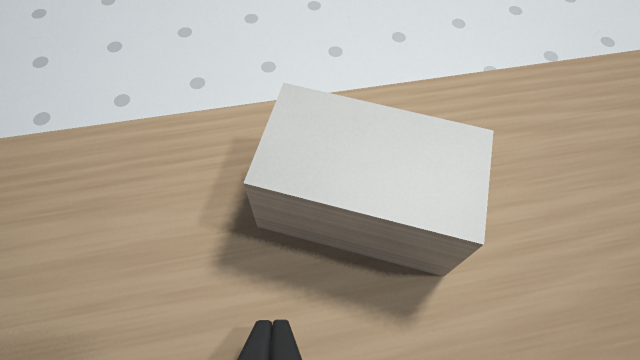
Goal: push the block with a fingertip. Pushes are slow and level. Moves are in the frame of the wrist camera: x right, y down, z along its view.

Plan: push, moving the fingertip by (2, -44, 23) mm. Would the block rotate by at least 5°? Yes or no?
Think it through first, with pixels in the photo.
The push goes from (272, 330) to (285, 179).
In the photo, it goes mostly up.
The center of mass is at (366, 182). Projected to the push's height, it's at (363, 191).
The push's line passes left of the center of mass.
Pushing up, left of the center of mass, turns it clockwise.
Answer: Yes

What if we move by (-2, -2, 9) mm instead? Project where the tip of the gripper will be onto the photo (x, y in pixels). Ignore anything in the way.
(268, 312)
